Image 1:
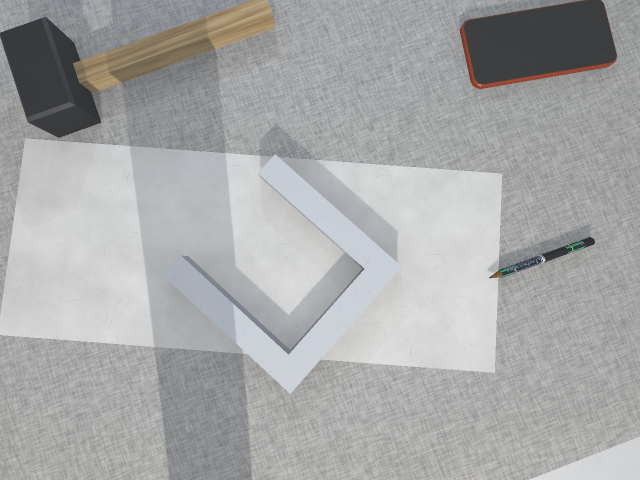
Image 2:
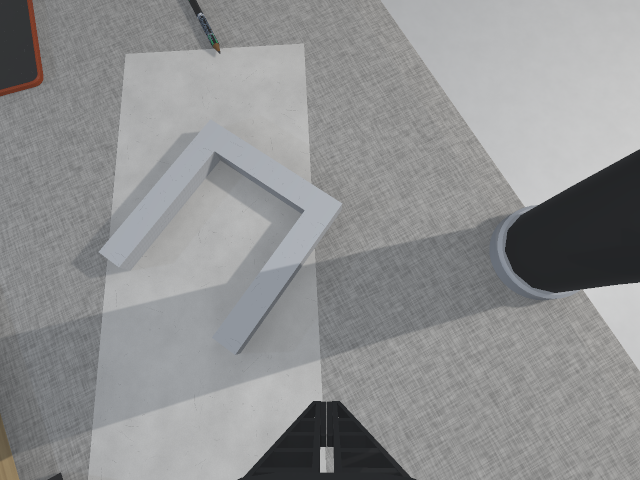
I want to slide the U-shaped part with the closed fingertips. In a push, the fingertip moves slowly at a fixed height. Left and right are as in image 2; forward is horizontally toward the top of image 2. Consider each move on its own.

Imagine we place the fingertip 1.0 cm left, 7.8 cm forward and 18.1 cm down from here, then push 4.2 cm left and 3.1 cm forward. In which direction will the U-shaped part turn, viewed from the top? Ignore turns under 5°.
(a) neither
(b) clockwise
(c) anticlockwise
a

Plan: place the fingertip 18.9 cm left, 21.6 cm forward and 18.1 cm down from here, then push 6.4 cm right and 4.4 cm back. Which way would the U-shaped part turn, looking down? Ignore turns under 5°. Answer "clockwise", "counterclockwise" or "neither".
neither

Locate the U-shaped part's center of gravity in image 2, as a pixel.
(235, 216)

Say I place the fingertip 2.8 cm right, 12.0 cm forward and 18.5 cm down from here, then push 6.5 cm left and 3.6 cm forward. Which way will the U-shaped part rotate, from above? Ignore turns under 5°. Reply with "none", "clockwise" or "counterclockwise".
counterclockwise

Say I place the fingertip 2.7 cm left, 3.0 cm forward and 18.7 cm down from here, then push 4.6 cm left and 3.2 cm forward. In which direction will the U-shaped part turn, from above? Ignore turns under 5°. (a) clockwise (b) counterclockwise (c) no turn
a

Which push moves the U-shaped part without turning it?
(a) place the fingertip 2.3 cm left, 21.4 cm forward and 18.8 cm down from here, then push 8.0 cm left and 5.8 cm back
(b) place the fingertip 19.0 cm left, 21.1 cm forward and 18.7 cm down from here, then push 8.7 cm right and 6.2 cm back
(b)
